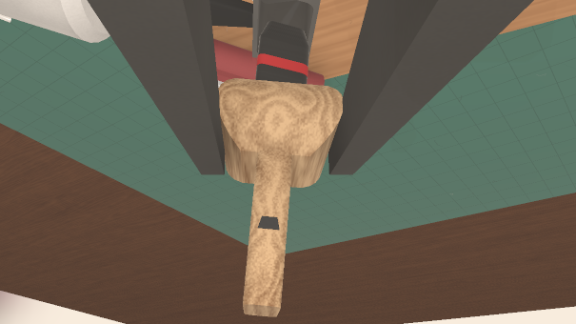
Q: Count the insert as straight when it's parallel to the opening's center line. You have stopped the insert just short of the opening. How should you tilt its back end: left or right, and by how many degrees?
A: Right, 1.5°

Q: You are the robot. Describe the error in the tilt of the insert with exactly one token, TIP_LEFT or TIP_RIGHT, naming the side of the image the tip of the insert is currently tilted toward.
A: TIP_RIGHT

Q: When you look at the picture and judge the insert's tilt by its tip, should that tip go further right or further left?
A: The tip should go further left.
